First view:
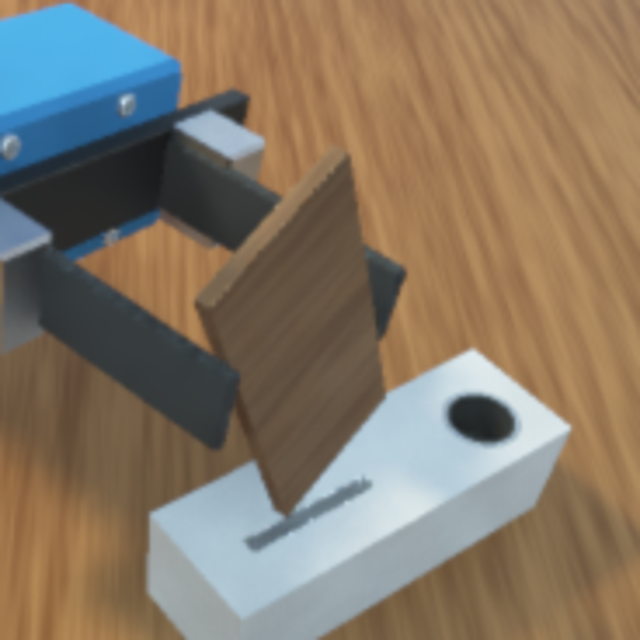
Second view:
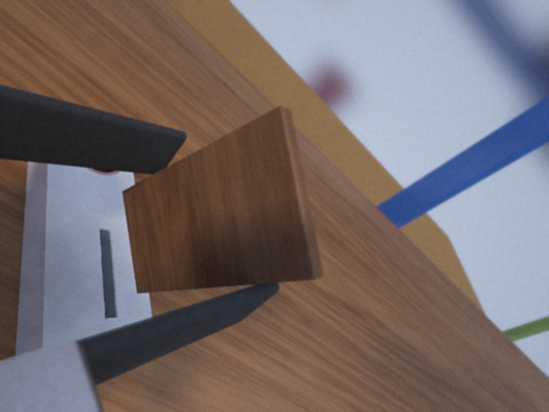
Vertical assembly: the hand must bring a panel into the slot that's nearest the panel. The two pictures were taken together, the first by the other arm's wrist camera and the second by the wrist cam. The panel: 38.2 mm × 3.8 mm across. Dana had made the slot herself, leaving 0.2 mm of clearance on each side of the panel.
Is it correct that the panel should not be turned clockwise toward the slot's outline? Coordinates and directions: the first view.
No
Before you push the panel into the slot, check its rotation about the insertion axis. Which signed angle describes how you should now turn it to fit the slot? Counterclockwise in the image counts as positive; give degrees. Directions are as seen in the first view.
-12°
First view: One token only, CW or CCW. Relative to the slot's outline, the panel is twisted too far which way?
CCW
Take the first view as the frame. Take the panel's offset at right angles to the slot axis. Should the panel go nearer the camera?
Yes
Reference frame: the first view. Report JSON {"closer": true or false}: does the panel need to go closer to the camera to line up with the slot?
{"closer": true}
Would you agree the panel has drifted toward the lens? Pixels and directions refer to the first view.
No
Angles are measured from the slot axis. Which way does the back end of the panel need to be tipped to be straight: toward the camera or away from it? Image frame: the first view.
The back end needs to be tipped away from the camera.
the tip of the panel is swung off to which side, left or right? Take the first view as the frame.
right
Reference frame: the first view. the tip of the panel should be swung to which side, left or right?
left
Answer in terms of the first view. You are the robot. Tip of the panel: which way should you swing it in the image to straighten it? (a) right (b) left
b
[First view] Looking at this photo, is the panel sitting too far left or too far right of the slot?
It's sitting too far right.
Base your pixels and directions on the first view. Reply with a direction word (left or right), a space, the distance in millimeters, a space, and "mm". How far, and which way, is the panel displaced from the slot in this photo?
right 1.7 mm
